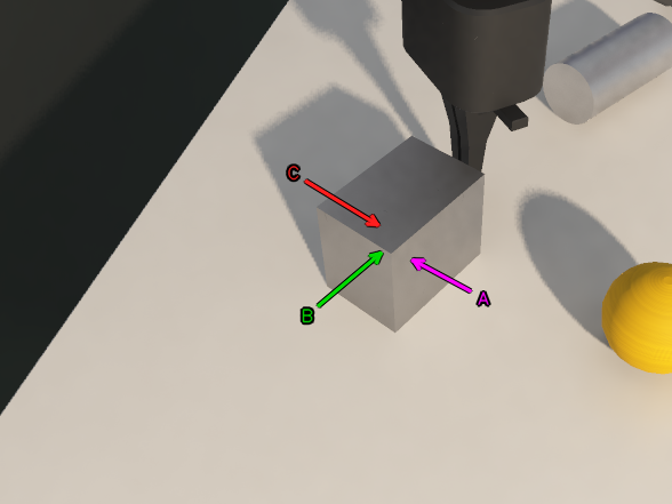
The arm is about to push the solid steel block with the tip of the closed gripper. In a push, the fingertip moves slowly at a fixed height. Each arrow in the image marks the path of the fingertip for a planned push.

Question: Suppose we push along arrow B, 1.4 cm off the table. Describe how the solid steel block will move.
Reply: It slides, and turns clockwise by about 25° (seen from above).
